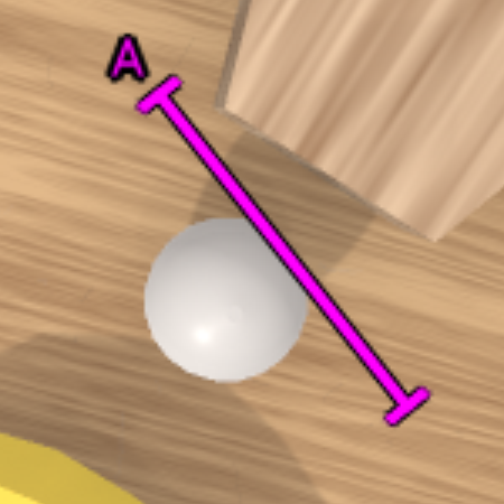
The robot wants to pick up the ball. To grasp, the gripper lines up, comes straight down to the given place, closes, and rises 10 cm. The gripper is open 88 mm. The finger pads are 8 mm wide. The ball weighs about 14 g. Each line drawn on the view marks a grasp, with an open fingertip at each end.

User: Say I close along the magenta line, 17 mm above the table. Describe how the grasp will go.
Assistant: It slips out as the fingers close.
